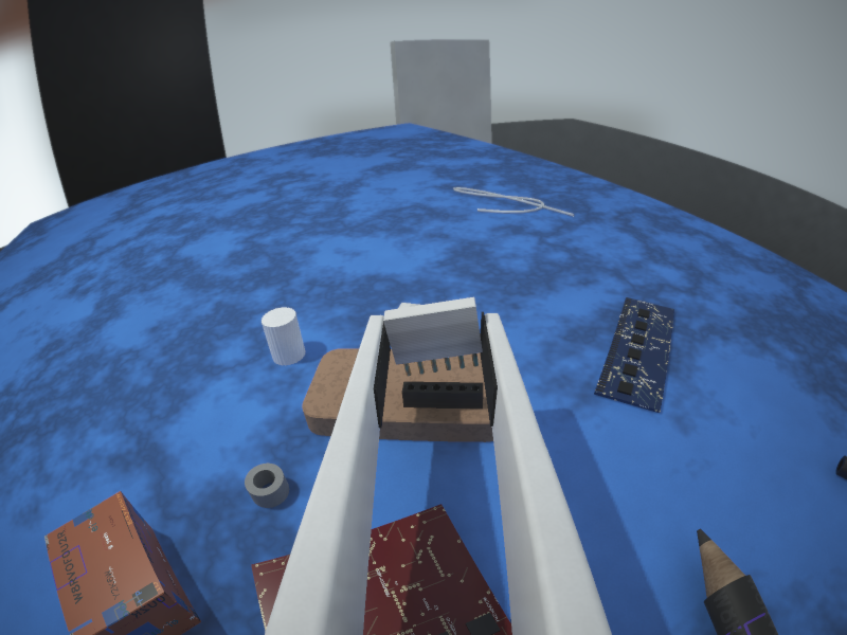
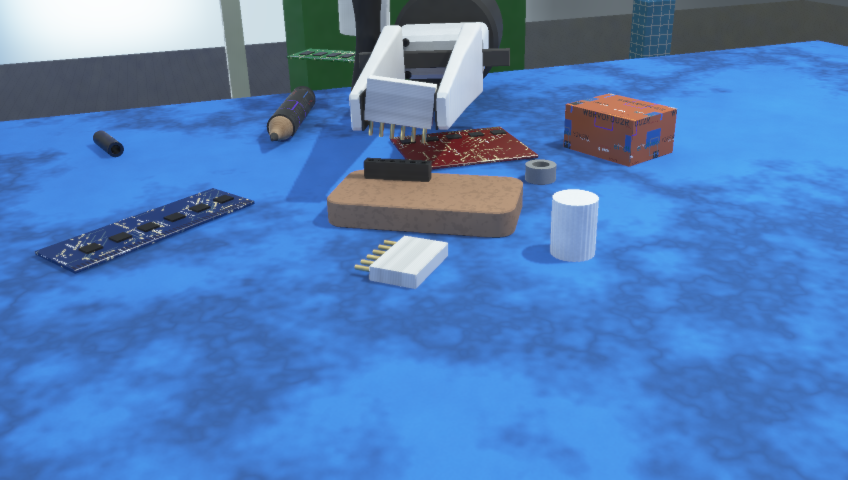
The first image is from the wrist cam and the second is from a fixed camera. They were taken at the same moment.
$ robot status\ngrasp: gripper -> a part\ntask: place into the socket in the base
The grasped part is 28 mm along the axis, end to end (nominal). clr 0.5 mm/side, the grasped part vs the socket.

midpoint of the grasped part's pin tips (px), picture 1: [442, 369]
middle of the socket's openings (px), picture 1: [442, 387]
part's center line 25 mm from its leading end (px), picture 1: [430, 314]
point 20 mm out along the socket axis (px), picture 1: [441, 346]
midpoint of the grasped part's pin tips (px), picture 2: [396, 138]
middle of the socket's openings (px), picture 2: [397, 161]
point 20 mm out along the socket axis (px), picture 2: [395, 119]
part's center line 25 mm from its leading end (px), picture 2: [401, 86]
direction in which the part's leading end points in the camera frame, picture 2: [-0.10, 0.90, 0.42]
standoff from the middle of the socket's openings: 10.5 mm
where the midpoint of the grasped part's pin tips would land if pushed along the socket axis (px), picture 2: [397, 160]
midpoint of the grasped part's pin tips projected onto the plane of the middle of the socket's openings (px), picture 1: [443, 390]
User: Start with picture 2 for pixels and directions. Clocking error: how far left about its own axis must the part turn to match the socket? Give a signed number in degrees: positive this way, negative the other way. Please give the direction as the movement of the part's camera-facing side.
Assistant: 5
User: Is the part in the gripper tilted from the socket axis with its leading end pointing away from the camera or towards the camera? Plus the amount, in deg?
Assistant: away, 1°
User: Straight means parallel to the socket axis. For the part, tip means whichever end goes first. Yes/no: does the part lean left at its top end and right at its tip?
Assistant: no
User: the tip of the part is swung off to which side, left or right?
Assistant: left
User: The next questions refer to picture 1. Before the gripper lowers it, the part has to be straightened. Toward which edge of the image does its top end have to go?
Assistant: Right
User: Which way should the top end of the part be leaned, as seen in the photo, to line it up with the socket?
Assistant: Right
